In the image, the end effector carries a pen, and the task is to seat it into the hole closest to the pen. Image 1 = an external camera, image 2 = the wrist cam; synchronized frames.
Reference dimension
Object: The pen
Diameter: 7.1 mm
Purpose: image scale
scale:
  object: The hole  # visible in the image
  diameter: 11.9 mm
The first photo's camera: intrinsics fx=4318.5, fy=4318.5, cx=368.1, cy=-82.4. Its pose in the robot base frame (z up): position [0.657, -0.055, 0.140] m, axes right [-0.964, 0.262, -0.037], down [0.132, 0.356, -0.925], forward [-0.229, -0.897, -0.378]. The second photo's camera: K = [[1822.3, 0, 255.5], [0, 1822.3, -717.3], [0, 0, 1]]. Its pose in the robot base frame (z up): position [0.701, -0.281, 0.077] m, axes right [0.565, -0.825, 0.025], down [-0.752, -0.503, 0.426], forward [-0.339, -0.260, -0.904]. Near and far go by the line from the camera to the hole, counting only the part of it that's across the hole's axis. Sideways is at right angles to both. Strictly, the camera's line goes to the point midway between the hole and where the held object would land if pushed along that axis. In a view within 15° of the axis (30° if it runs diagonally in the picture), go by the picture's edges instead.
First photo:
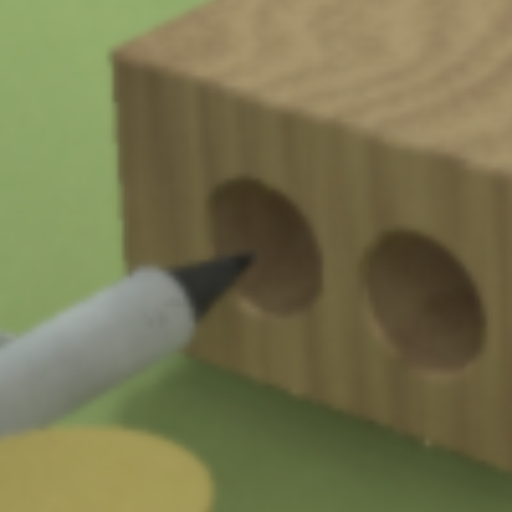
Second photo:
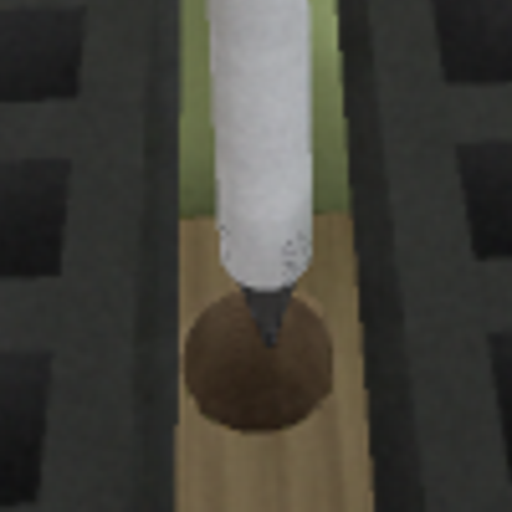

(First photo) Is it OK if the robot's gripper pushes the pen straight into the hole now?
Yes. It's lined up and straight, so push it straight in.
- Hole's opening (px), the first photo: x=262, y=251
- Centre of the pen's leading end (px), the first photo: x=252, y=255
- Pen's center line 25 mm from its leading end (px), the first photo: x=41, y=377
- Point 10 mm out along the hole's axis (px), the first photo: x=180, y=298
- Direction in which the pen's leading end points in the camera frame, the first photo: [0.63, -0.32, 0.71]
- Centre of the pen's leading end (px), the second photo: x=269, y=345
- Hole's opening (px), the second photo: x=257, y=353
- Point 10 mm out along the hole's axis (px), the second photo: x=254, y=267
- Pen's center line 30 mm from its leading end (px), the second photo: x=260, y=68
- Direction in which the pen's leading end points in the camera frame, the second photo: [0.02, 0.91, 0.42]
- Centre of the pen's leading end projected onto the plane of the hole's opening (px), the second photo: x=269, y=346
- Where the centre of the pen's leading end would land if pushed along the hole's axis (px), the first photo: x=253, y=254
